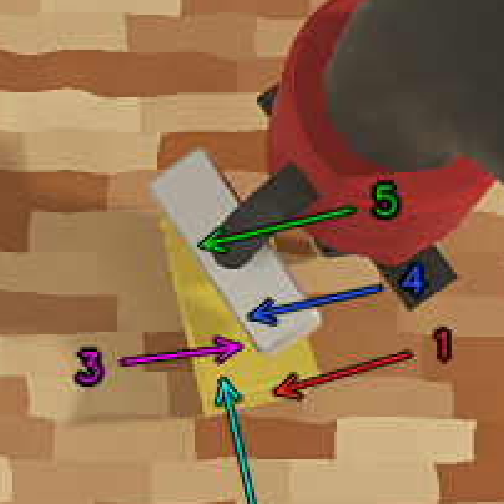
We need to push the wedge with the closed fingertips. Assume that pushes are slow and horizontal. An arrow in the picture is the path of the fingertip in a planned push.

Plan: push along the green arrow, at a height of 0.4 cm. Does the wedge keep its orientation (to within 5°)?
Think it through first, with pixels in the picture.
The push goes from [351, 209] to [202, 245].
In the picture, it goes mostly left.
The center of mass is at [242, 328]. Projected to the push's height, it's at [239, 333].
The push's line passes above the center of mass.
Pushing left, above the center of mass, turns it counterclockwise.
Answer: No.
